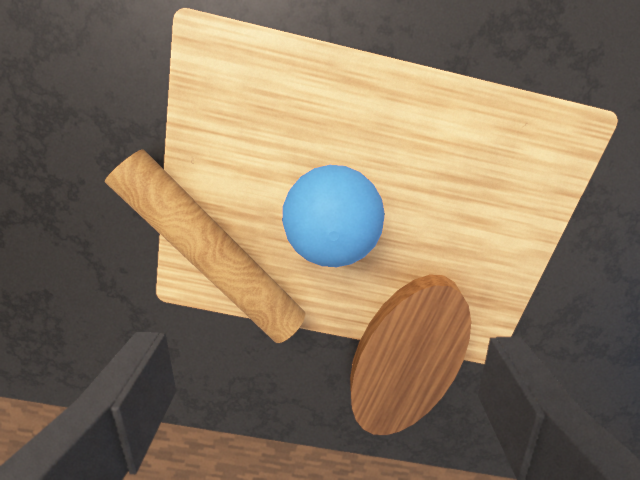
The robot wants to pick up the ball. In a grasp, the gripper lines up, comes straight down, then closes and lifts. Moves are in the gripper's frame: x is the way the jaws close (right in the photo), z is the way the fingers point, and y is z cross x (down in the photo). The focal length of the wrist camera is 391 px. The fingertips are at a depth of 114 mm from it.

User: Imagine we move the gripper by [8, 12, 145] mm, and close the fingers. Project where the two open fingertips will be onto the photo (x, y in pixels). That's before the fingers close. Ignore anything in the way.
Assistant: [269, 225] and [410, 226]

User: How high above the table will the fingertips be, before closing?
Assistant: 41 mm

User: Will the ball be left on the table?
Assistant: No
